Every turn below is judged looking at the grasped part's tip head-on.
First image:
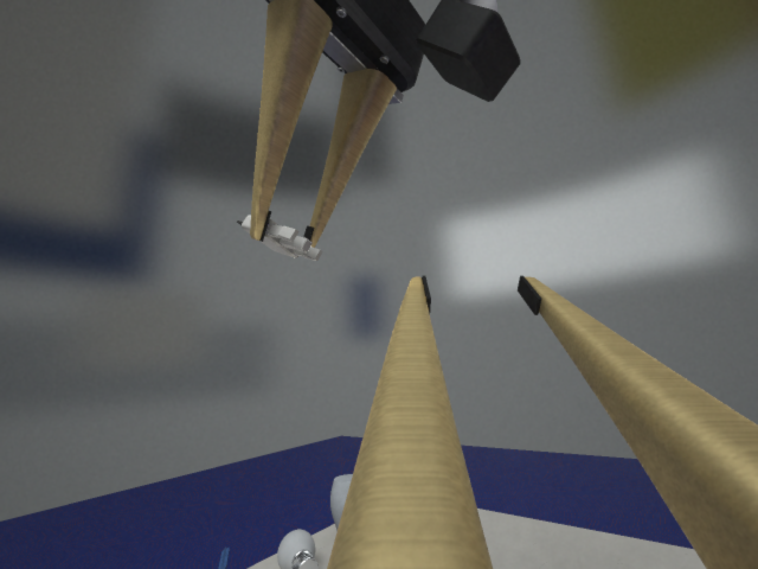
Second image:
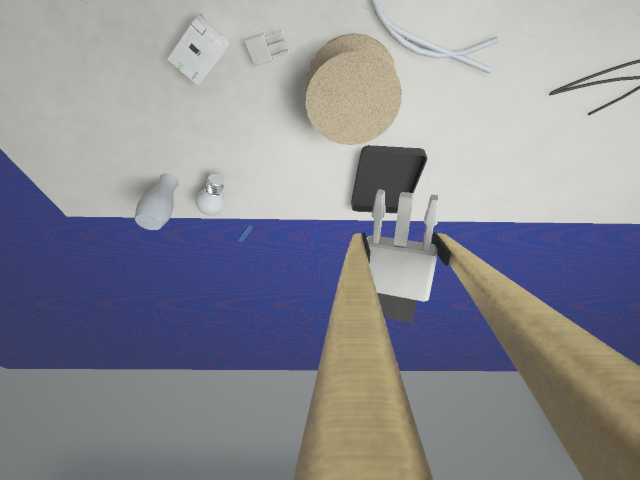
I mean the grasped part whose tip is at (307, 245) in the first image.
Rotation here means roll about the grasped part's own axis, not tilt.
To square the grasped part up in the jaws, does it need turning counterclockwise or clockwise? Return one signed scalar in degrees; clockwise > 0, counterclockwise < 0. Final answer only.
-18
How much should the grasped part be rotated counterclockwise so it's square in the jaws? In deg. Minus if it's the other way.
18
